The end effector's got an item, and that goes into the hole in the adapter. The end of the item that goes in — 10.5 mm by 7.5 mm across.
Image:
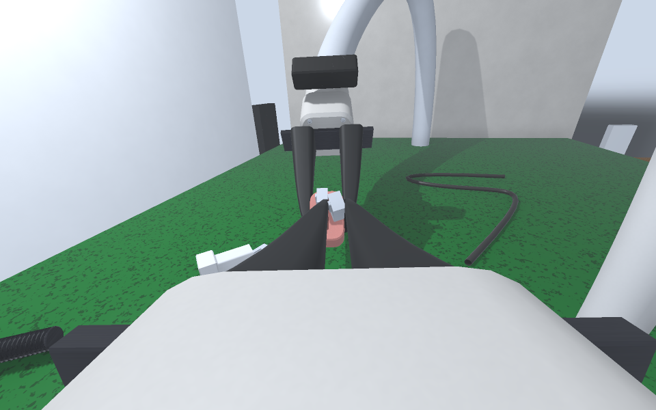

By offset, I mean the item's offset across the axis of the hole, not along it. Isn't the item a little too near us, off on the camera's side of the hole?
Yes

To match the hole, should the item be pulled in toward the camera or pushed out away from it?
Pushed out

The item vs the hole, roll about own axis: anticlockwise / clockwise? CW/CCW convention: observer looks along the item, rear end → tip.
anticlockwise

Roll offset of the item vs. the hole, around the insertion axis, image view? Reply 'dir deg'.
ccw 17

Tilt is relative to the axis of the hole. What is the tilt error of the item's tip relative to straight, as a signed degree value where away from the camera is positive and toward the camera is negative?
+5°

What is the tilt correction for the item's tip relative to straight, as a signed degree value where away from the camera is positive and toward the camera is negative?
-5°

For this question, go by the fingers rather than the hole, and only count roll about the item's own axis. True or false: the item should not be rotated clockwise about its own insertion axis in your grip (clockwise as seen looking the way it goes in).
False

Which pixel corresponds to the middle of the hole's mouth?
[323, 223]

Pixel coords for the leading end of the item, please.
[336, 213]

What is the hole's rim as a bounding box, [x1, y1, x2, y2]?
[317, 216, 328, 230]

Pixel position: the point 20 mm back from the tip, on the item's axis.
[336, 201]

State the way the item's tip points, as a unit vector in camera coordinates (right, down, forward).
[0.04, 0.40, 0.92]

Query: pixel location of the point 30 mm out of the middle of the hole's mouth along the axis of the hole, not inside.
[320, 203]

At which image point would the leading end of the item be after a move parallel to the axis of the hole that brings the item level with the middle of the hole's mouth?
[337, 223]
